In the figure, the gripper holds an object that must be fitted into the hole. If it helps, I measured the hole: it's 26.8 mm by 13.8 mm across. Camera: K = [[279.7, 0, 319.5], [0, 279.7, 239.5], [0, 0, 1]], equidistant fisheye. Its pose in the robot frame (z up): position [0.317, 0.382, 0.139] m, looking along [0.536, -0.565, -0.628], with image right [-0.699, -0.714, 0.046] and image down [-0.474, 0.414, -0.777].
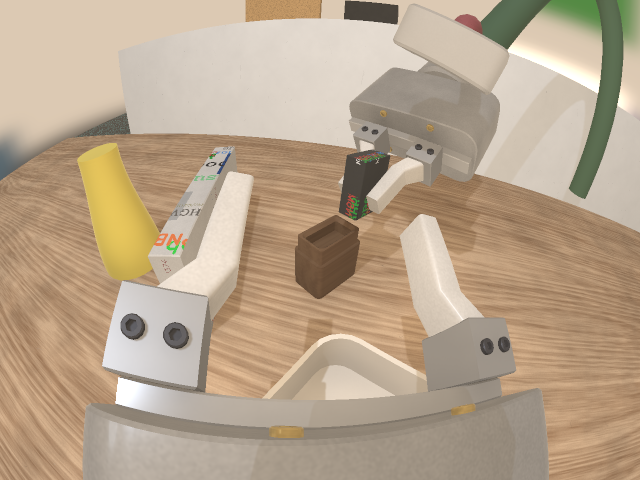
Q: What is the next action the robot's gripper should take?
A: Swing the object's top 2° left and 5° to the near side, pivoting on its lower end. Twist it 2° clockwise, as seen from its top. Shift the object 17 mm left and 12 mm to the near side. Then push it straight in.
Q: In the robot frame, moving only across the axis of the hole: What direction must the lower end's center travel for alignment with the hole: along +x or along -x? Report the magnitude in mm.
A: 6 mm +x
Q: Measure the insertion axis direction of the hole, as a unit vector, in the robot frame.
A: [0.00, 0.00, -1.00]
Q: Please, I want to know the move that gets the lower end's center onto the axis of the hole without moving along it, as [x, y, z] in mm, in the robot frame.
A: [5.8, 19.5, 0.0]
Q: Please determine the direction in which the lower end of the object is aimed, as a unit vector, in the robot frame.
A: [-0.02, 0.09, -1.00]
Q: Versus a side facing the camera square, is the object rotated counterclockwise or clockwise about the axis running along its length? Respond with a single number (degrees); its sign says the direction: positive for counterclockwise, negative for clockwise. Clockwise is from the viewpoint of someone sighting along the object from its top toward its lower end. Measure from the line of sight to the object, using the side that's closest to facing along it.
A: -31
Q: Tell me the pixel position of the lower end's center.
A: [359, 210]
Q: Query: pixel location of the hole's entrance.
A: [329, 231]
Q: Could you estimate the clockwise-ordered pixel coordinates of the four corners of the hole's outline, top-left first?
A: [304, 235], [336, 218], [352, 228], [321, 247]
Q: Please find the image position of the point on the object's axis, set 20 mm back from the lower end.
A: [365, 179]
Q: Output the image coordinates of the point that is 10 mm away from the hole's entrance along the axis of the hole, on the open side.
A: [330, 217]
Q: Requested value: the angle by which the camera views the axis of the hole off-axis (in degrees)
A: 53
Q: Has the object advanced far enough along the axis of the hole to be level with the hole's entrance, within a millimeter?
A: no
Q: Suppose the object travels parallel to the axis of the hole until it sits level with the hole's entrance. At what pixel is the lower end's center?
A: [357, 223]
